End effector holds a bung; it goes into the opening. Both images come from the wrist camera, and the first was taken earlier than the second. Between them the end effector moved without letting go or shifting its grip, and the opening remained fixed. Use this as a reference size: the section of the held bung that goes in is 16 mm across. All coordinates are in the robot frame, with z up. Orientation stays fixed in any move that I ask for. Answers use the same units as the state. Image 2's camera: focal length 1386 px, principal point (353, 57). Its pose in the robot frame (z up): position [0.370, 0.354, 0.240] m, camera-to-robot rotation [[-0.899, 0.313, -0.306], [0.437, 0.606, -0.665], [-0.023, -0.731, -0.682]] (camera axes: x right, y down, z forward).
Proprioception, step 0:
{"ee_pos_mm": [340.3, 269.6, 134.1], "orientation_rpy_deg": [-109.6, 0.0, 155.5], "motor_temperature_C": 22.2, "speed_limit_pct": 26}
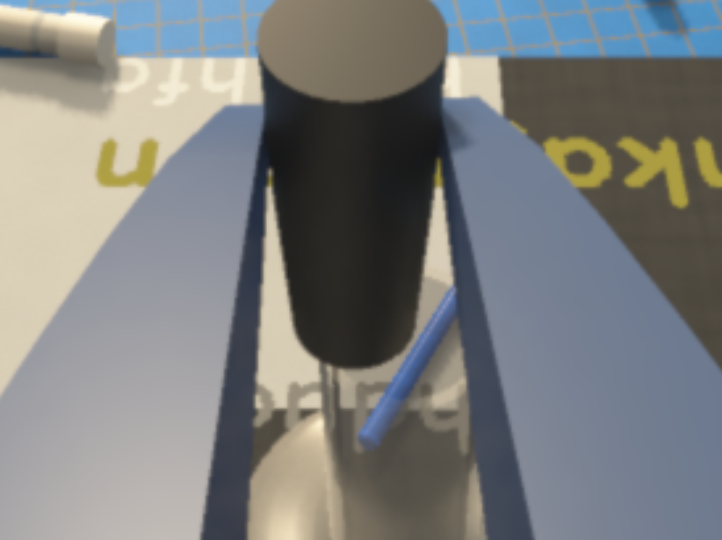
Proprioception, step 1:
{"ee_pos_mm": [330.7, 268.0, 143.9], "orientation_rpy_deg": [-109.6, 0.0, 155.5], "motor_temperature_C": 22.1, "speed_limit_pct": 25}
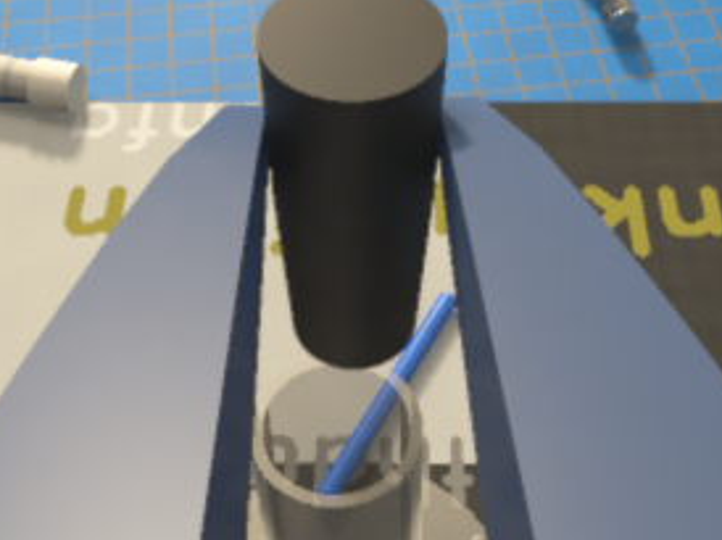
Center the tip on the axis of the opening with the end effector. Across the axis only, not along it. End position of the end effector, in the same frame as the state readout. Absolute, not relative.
[334.6, 270.6, 143.9]
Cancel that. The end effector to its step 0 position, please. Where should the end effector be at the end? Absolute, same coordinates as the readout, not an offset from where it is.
[340.3, 269.6, 134.1]
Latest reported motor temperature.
22.1 C
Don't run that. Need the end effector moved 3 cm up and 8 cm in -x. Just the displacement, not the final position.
[-80.0, 0.0, 30.0]
